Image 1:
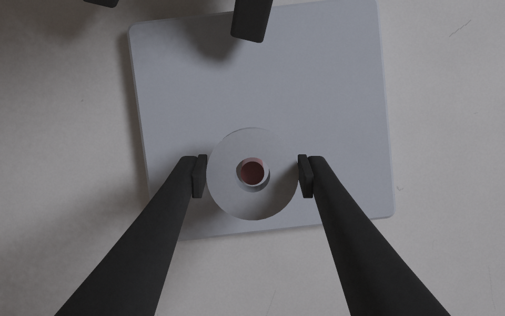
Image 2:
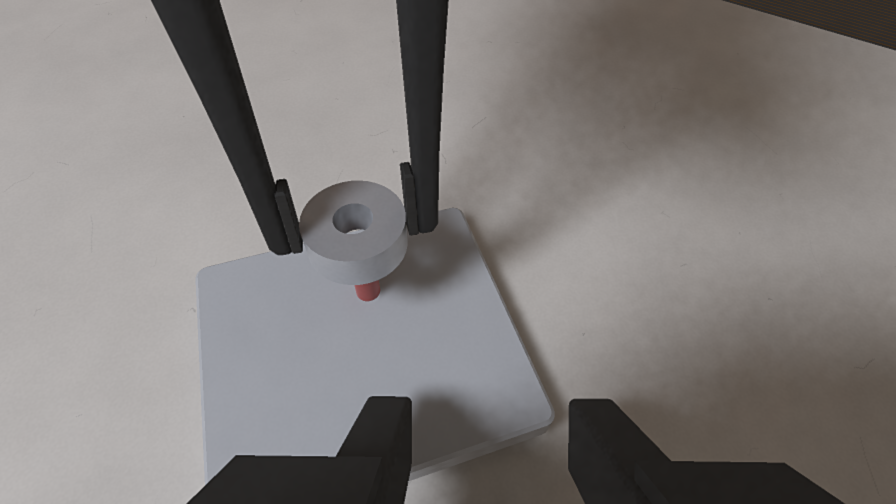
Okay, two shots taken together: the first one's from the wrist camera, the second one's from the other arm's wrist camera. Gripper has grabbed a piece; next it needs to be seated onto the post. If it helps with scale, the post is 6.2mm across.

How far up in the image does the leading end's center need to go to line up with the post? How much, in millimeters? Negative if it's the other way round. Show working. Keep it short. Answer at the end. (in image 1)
Leading end at [252, 170], post at [252, 173]
Gap along the axis ≈ 1.5 mm
Pushed straight on, it lands at [252, 169]
Its miss has a component of 3.8 px up in the image
Scale that way ≈ 3.81 px/mm
Offset = 3.8 / 3.81 = 1.0 mm
Answer: -1.0

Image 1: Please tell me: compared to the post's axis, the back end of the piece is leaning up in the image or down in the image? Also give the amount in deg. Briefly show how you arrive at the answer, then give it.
Leading end at [252, 170]
10 mm back along its center line: [252, 175]
If it were straight, that would be at [252, 175]
The difference has a component of 0.1 px down in the image
At about 4.2 px/mm, that's 0.1 / 4.2 = 0.0 mm
Its back end leans asin(0.0 / 10) = 0° that way
Answer: 0 degrees

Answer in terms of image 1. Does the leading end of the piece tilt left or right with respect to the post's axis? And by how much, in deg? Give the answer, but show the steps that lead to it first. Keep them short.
Leading end at [252, 170]
10 mm back along its center line: [252, 175]
If it were straight, that would be at [252, 175]
The difference has a component of 0.0 px left
At about 4.23 px/mm, that's 0.0 / 4.23 = 0.0 mm
Its back end leans asin(0.0 / 10) = 0° that way
Answer: 0 degrees
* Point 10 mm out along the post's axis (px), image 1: [252, 178]
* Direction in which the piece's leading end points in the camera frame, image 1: [0.00, -0.10, 0.99]
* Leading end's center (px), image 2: [358, 244]
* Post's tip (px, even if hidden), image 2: [358, 244]
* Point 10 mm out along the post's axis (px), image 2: [352, 216]
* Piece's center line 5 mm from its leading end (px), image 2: [355, 230]
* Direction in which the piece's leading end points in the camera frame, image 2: [-0.02, 0.60, 0.80]
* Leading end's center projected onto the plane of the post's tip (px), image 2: [359, 248]
